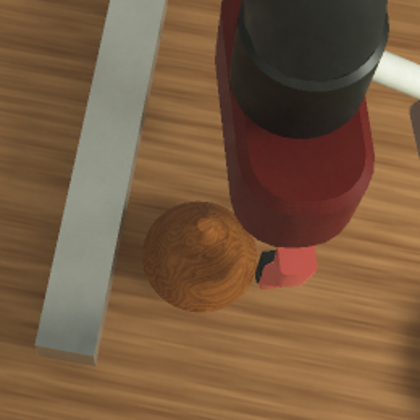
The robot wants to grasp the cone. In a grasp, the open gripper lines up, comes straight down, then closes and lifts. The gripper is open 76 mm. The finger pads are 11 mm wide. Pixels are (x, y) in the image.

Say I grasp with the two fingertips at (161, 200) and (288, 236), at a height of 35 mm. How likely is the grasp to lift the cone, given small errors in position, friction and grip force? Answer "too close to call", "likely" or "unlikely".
unlikely
